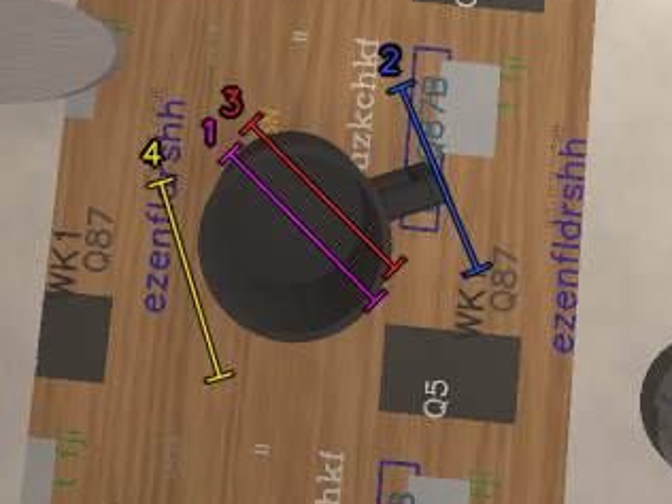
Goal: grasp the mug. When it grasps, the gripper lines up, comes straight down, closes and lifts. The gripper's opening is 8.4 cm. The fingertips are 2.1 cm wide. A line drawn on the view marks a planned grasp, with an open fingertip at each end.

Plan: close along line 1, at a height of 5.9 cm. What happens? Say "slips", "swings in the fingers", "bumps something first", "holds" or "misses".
holds
